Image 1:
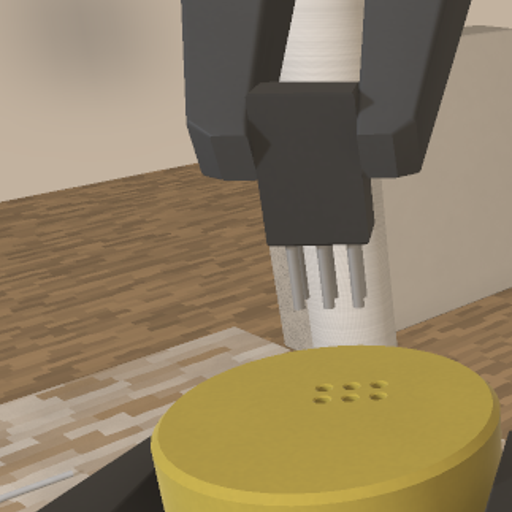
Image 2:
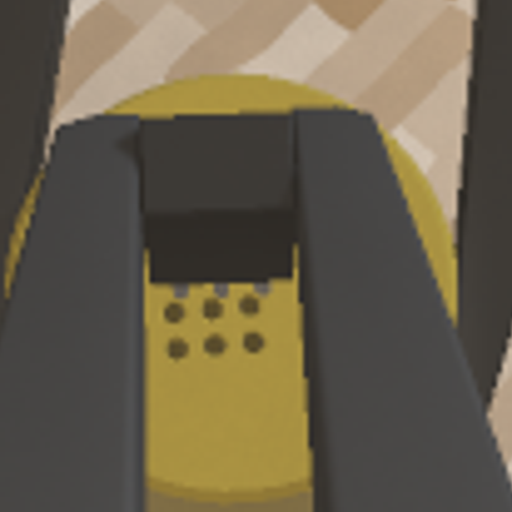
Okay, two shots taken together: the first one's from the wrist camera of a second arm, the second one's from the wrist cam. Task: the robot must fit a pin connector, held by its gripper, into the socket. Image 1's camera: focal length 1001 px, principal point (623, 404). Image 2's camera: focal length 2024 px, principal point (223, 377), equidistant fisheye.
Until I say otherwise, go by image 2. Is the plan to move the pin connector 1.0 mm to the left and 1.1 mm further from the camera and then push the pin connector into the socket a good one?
Not yet. That move goes the wrong way. Turn the pin connector 3° anticlockwise, as seen from its rear end. Move the pin connector 1.0 mm to the left and 1.1 mm nearer to the camera. Then guide it straight in.
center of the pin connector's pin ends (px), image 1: (331, 302)
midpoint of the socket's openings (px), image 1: (350, 391)
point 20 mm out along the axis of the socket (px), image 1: (333, 244)
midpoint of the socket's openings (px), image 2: (212, 327)
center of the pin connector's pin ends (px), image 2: (220, 271)
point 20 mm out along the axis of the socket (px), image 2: (208, 257)
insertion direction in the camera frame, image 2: [0.01, 0.26, 0.96]
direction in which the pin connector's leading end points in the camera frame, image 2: [0.01, 0.26, 0.96]
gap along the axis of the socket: 12.9 mm
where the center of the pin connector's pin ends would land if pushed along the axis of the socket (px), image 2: (222, 315)
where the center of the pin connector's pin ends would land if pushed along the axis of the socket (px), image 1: (342, 395)
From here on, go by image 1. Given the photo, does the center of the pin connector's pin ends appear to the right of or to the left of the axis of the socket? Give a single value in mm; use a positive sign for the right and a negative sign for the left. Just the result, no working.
-1.1
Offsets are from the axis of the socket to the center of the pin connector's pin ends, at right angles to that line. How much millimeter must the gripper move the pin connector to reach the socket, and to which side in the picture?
1.1 mm to the right
